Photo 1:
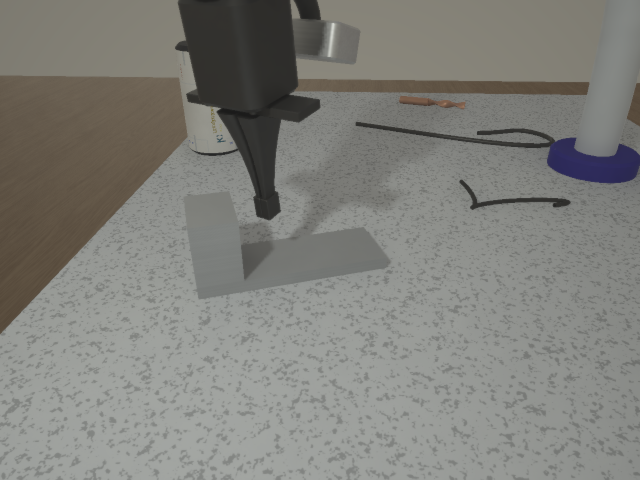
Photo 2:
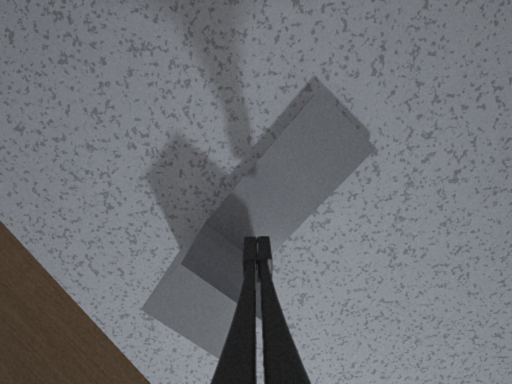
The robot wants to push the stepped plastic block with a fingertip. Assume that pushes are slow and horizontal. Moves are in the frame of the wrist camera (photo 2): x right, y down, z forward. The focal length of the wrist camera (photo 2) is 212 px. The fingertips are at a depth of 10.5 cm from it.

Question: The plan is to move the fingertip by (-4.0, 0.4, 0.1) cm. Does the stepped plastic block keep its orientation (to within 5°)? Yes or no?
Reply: No
